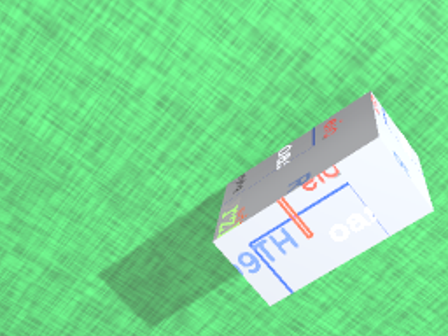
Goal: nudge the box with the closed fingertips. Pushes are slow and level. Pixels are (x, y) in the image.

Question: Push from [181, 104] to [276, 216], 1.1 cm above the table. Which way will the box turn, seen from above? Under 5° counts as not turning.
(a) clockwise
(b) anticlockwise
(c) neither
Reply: b
